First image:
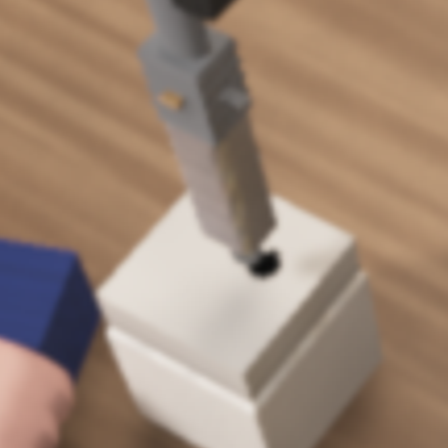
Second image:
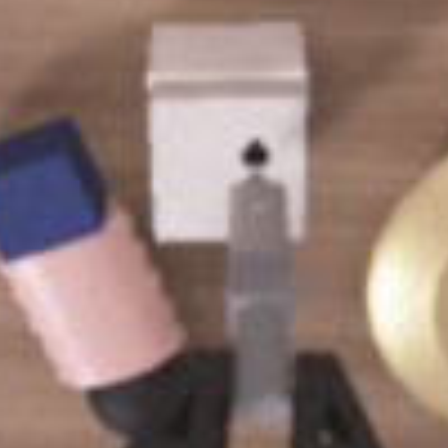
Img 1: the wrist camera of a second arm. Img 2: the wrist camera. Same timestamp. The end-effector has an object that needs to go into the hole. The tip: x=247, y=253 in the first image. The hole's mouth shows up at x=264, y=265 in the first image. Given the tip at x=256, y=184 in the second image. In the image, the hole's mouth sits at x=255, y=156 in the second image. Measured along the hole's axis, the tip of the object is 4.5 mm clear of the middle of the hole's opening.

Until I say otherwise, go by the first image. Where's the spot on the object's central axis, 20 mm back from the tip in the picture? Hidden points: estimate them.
x=211, y=132
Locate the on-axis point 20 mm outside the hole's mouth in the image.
x=232, y=149
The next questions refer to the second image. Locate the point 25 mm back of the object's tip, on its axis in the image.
x=259, y=282
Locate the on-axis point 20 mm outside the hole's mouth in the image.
x=260, y=229
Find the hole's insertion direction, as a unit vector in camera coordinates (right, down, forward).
[-0.01, -0.51, 0.86]
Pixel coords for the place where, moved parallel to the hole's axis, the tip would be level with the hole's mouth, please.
x=255, y=168
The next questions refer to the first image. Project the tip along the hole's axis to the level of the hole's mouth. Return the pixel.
x=254, y=277
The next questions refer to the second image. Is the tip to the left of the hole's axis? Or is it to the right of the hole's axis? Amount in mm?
0.1 mm left
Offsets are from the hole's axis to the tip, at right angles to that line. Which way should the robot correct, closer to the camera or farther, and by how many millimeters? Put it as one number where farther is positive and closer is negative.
-2.2 mm
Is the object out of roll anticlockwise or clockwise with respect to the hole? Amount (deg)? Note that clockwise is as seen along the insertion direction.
Hard to tell from this view: probably between 17.0° clockwise and 13.0° anticlockwise. A closer look or another angle would help.
